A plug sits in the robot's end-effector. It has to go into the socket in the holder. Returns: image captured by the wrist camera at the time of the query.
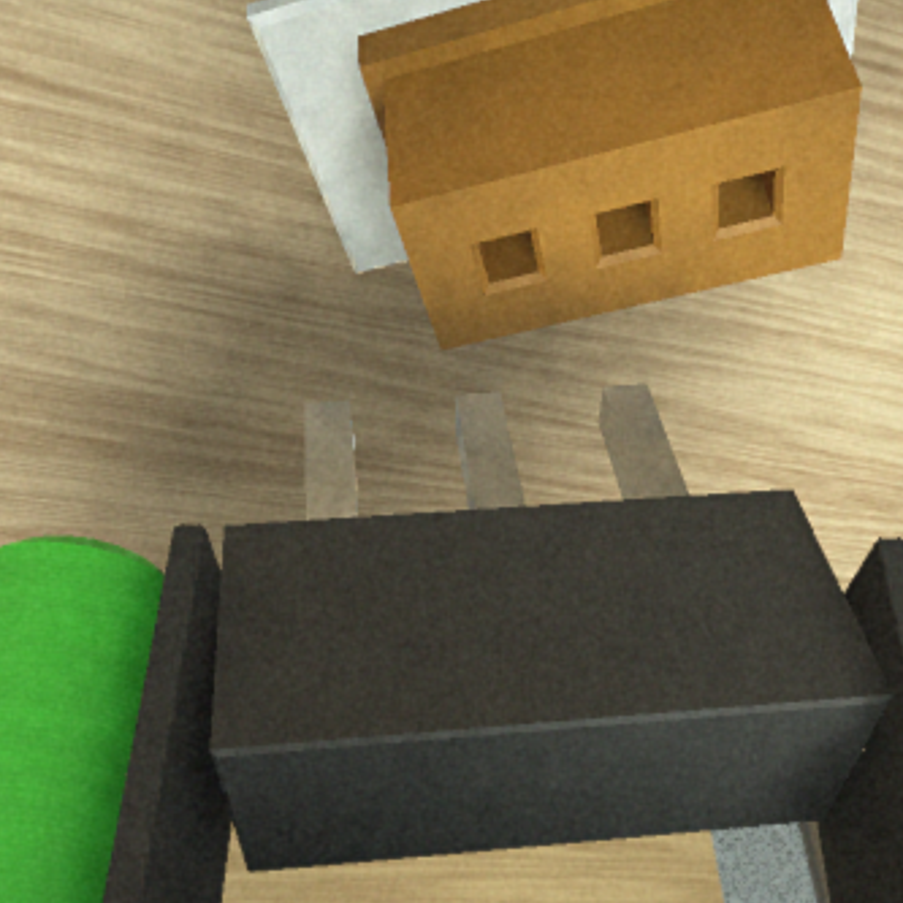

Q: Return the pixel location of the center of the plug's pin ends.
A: (477, 411)
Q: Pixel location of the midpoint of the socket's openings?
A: (626, 234)
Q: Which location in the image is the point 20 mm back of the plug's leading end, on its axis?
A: (511, 587)
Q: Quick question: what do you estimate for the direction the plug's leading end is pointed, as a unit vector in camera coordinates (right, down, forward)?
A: [-0.11, -0.76, 0.64]
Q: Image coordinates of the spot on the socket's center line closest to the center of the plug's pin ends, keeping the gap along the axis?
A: (672, 454)
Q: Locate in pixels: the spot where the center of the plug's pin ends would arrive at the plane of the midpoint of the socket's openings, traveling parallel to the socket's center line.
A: (454, 182)
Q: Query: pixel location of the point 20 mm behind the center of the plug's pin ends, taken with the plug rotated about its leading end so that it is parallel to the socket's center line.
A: (498, 625)
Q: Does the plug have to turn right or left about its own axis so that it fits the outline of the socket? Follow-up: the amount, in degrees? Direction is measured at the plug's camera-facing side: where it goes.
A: 15° left
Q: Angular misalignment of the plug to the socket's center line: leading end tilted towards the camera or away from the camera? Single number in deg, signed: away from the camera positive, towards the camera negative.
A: 12
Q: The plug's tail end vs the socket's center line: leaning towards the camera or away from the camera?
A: towards
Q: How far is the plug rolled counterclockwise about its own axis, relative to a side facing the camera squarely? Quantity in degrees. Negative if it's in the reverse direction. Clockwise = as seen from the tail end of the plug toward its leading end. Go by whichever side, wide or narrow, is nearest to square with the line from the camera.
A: -10
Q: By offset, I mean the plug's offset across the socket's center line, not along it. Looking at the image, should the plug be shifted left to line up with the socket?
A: No
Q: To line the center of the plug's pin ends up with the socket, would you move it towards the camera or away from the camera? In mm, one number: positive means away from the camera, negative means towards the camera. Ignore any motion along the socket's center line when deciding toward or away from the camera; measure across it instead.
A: 10
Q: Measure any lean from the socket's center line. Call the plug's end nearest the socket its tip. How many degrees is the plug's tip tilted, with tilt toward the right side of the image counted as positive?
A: -5°
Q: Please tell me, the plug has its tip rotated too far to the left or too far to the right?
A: Too far to the left.
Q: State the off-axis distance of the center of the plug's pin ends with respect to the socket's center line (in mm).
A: 19
